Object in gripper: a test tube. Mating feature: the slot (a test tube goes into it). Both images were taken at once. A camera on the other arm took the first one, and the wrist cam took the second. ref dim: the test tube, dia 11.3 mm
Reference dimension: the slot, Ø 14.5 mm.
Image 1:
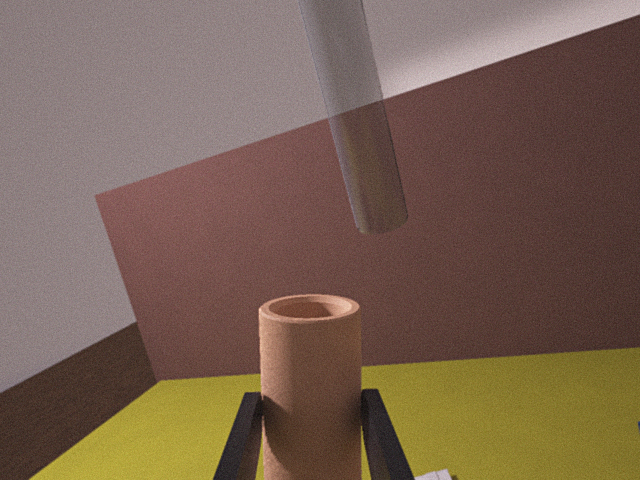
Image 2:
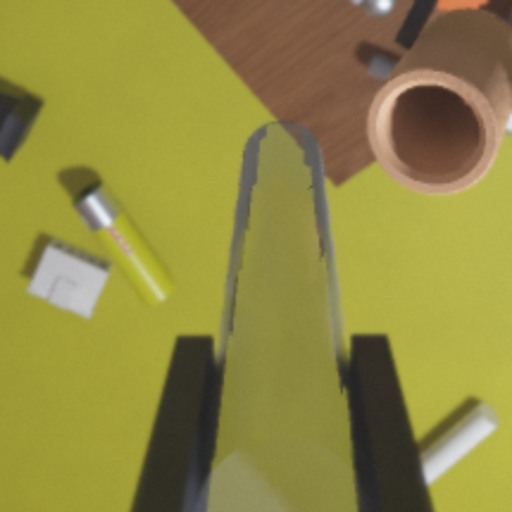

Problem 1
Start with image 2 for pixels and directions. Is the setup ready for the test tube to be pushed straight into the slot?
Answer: Not yet. Swing the test tube's rear end 20° left and 5° down in the image, pivoting on its tip. Move the test tube 18.0 mm right. Then guide it straight in.
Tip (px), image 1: (383, 224)
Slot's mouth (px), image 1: (310, 306)
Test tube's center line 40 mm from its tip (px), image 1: (335, 25)
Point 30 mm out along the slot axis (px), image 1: (307, 153)
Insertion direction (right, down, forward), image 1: [0.01, 0.99, 0.11]
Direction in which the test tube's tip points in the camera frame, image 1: [0.27, 0.90, 0.34]
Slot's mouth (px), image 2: (430, 132)
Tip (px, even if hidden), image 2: (282, 157)
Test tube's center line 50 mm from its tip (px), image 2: (282, 328)
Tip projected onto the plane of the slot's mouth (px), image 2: (316, 119)
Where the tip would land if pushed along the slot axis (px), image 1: (383, 294)
